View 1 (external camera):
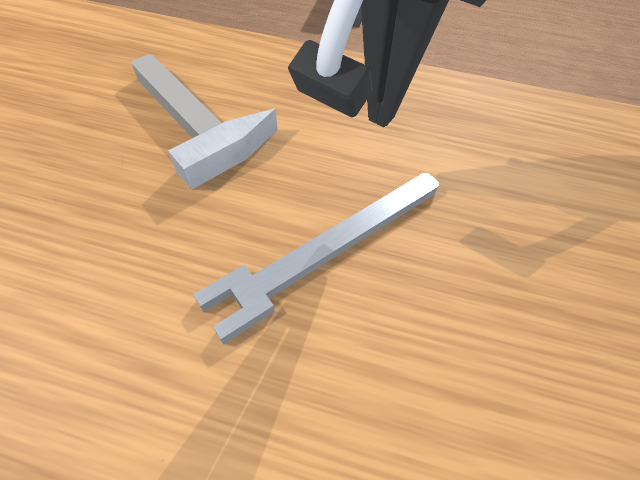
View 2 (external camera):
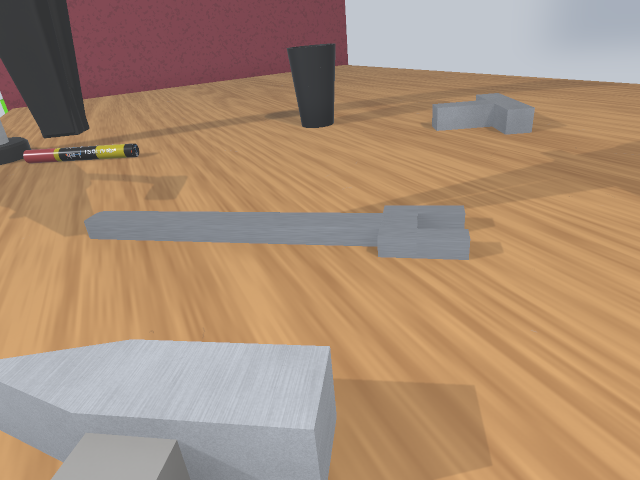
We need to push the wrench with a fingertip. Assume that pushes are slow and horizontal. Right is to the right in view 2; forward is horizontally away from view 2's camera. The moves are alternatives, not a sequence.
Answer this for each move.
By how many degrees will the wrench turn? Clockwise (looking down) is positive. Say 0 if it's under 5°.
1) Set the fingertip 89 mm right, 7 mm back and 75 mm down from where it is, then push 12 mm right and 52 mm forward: 11
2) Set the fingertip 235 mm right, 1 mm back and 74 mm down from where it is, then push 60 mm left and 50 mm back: 19
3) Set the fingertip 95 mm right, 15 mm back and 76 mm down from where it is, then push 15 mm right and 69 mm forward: -19
